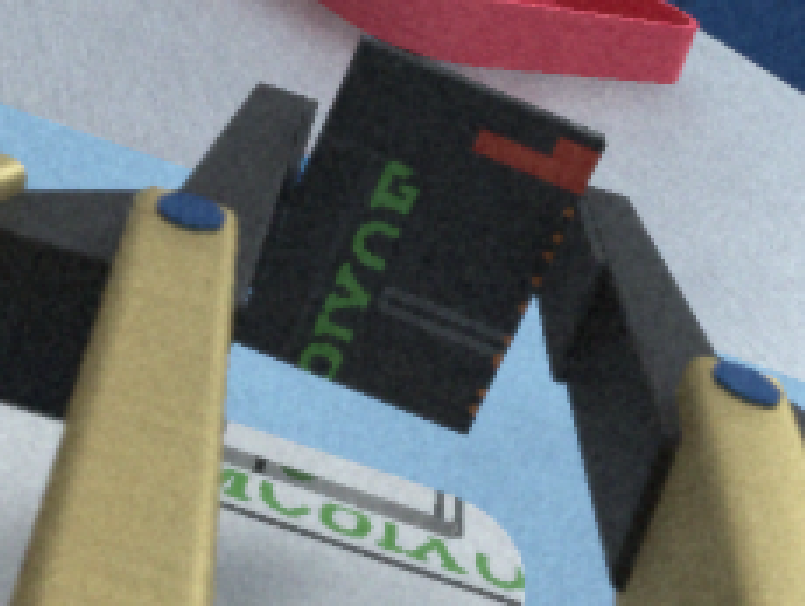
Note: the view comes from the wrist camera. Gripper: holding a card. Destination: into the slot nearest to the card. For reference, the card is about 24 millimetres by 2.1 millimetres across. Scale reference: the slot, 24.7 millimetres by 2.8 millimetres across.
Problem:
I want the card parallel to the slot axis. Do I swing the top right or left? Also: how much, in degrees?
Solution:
Left, 6 degrees

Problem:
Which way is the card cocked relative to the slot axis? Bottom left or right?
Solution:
Left

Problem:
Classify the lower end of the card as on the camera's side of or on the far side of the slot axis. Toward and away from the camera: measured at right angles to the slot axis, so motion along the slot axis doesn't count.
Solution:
Camera's side

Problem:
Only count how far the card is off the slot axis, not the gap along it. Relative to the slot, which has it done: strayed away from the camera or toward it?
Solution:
toward

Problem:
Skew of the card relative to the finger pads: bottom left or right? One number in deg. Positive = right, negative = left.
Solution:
-5

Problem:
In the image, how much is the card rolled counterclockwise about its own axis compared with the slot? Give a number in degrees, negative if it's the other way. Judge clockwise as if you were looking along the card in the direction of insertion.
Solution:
3

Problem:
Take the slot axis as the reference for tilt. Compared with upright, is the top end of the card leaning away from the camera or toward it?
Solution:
toward
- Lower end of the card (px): (349,384)
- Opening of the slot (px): (335,491)
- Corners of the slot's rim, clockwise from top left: (218,442), (456,523), (455,540), (212,458)
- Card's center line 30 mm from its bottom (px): (476,106)
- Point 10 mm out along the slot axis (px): (366,399)
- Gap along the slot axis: 12.3 mm
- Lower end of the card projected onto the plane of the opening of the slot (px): (311,498)
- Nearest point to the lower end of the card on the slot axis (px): (373,379)
